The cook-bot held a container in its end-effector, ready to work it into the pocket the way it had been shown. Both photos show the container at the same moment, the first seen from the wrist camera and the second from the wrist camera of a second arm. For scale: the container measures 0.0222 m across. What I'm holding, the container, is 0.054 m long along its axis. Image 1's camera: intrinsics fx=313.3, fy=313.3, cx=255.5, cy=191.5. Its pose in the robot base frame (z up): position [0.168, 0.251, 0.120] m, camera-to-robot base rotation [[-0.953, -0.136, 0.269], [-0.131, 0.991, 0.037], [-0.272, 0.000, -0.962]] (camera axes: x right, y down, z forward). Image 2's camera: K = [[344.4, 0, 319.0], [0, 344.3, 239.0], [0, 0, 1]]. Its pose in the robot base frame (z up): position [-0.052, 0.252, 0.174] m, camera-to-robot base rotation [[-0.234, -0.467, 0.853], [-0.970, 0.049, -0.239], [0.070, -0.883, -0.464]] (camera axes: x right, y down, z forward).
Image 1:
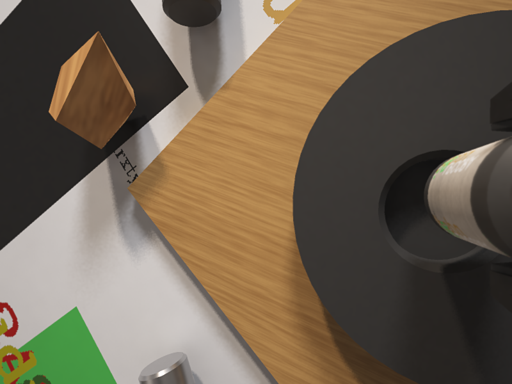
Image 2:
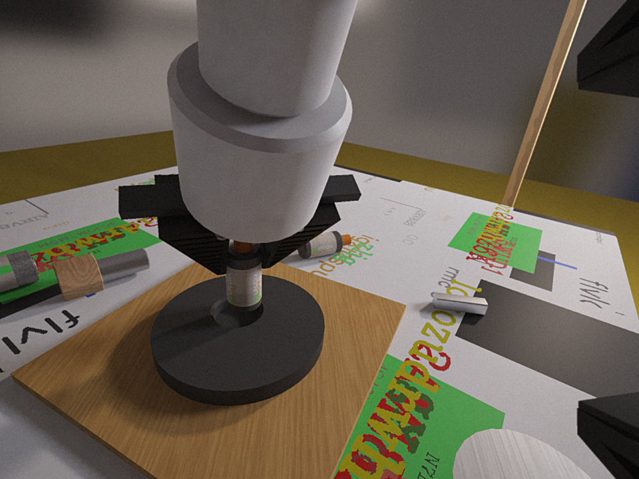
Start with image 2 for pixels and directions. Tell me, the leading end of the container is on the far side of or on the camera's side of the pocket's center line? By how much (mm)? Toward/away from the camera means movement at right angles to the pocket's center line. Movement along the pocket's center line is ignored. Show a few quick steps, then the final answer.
Image 2: leading end at (244, 303), pocket at (237, 309)
Image 1: leading end at (468, 196), pocket at (444, 211)
Let g be the gap along the axis, d the offset away from image 2's camera, and s the offset to the right in image 2
s ≈ 5.0 mm
In image 2 it looks 3.6 mm out along the axis: 0.78 g + 0.63 d - 0.01 s = 3.6
In image 1 it looks 4.6 mm out along the axis: 0.27 g - 0.96 d - 0.05 s = 4.6
Solving: g = 7.1 mm, d = -3.0 mm
Answer: 3.0 mm to the camera's side

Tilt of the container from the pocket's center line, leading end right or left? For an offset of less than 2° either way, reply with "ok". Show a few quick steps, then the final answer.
Leading end at (244, 303)
30 mm back along its center line: (243, 265)
If it were straight, that would be at (243, 265)
The difference has a component of 0.4 px right
At about 1.63 px/mm, that's 0.4 / 1.63 = 0.2 mm
Its back end leans asin(0.2 / 30) = 0° that way
Answer: ok

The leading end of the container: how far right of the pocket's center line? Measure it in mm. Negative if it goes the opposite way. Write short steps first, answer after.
Leading end at (244, 303), pocket at (237, 309)
Gap along the axis ≈ 7.1 mm
Pushed straight in, it lands at (244, 312)
Its miss has a component of 7.5 px right
Scale that way ≈ 1.51 px/mm
Offset = 7.5 / 1.51 = 5.0 mm
Answer: 5.0
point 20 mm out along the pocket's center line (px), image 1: (471, 216)
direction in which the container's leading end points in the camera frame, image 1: [0.27, 0.01, 0.96]
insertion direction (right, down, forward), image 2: [-0.07, 0.88, 0.46]
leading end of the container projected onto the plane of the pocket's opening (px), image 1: (459, 196)

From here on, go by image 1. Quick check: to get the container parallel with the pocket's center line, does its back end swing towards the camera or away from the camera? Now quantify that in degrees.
0°
